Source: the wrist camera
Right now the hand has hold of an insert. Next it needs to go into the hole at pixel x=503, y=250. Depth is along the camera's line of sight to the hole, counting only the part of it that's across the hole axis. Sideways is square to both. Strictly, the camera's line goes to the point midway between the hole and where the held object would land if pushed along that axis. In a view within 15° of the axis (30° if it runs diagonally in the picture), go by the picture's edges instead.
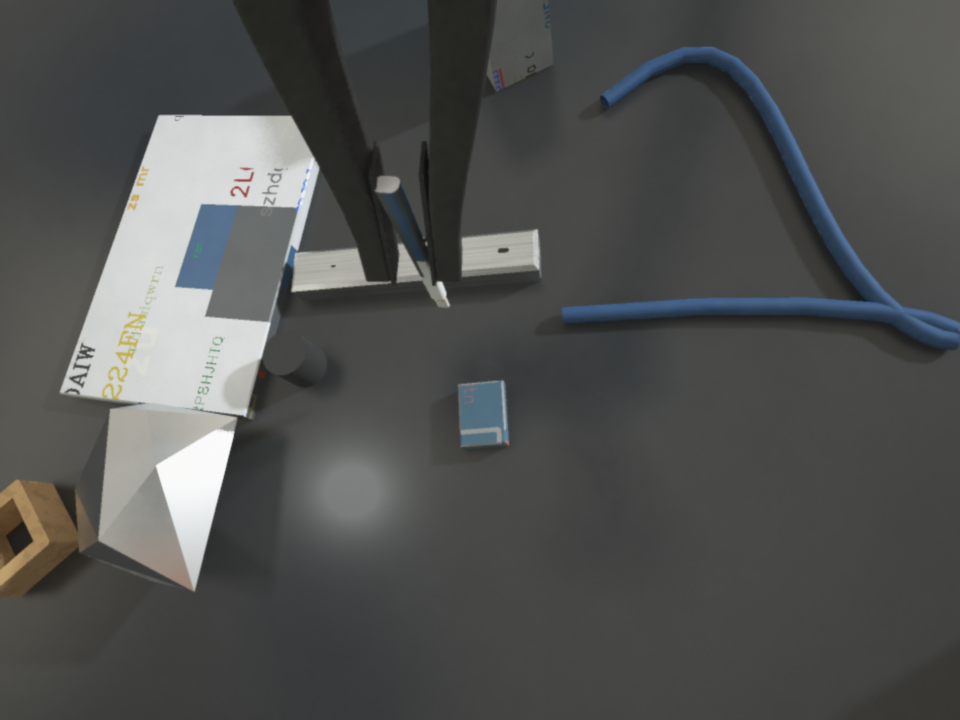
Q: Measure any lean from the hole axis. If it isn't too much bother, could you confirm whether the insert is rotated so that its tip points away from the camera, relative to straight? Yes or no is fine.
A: No
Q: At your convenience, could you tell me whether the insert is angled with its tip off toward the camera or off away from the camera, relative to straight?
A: Toward
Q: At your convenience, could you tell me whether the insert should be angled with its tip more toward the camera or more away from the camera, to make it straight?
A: Away
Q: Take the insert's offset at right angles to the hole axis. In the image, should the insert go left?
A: No
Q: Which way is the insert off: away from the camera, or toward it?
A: toward
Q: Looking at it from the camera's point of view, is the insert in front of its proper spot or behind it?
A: front
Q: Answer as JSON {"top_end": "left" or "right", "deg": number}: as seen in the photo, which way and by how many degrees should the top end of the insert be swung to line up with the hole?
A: {"top_end": "left", "deg": 3}
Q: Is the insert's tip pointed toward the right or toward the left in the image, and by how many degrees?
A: Toward the left, 3°
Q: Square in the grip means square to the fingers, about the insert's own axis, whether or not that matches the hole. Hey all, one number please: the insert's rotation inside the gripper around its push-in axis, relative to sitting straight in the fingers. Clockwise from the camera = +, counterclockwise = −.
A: 13°
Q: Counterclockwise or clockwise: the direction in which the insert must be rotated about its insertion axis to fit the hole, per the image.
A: counterclockwise
